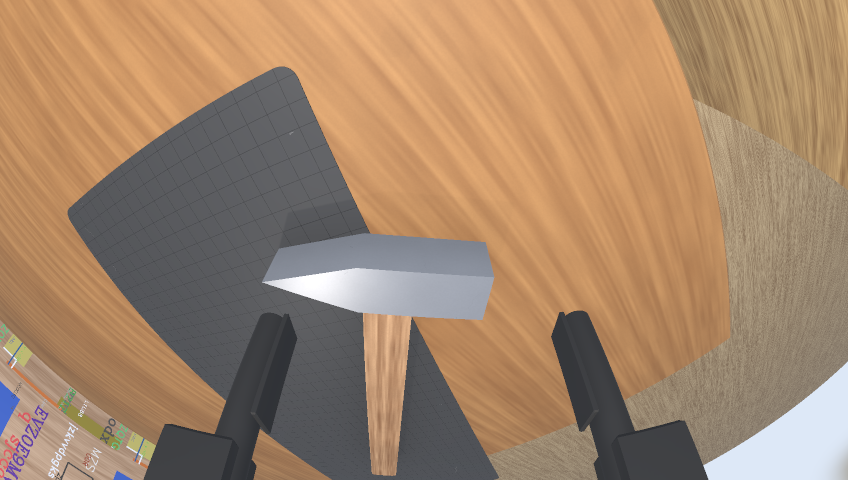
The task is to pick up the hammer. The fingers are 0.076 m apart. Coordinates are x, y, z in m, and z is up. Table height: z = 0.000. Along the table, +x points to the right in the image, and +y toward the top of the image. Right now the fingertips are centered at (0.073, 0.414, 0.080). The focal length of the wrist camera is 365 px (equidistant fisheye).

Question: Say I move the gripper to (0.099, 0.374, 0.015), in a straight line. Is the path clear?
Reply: No.

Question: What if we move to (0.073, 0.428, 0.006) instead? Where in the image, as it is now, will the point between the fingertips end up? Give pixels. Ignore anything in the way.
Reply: (423, 172)

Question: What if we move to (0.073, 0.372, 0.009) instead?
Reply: (423, 278)

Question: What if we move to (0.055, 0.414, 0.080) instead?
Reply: (359, 328)

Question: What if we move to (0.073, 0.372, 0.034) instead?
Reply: (423, 314)

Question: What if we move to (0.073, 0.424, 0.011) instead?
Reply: (423, 187)

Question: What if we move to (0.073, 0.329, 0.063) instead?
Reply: (423, 417)

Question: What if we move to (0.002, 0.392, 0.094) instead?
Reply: (210, 393)

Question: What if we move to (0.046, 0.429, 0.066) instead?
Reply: (328, 254)
